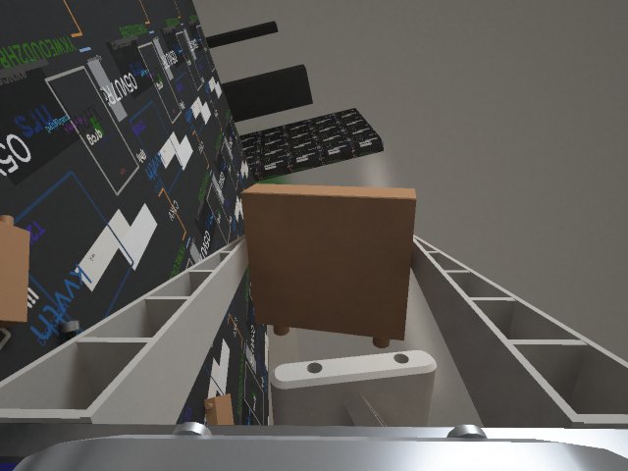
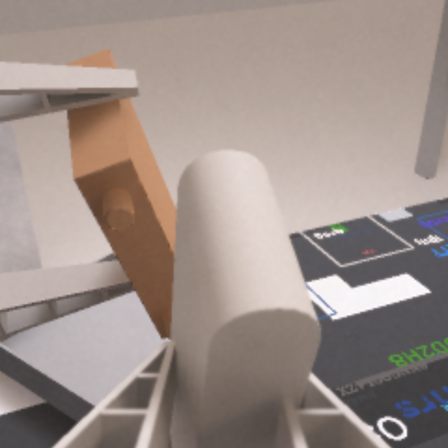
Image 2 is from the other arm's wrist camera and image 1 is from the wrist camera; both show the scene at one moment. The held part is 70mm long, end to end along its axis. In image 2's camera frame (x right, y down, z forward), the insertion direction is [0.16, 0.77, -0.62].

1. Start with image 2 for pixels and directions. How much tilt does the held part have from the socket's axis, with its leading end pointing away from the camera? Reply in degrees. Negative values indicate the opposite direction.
-1
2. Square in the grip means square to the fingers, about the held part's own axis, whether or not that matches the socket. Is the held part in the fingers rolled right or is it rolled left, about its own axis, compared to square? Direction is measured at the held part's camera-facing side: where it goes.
Left
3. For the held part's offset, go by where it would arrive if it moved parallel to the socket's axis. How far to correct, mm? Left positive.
-14 mm
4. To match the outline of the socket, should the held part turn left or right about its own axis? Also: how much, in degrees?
Right, 21°
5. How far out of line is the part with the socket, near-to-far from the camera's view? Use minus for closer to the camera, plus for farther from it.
+15 mm
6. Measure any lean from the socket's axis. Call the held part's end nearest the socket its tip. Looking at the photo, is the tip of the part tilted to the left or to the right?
To the right.
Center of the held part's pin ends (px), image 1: x=329, y=337
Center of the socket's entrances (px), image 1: x=358, y=363
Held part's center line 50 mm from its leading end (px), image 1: x=328, y=238
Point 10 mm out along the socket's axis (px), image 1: x=359, y=347
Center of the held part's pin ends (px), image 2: x=152, y=282
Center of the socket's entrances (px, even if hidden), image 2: x=212, y=303
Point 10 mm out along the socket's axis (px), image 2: x=206, y=274
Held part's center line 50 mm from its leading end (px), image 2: x=132, y=179
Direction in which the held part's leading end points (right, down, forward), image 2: [0.20, 0.75, -0.63]
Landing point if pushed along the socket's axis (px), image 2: x=162, y=354
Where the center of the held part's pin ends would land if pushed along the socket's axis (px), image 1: x=329, y=382
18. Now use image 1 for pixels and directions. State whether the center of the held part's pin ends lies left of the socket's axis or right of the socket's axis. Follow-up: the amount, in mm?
Left, 15 mm
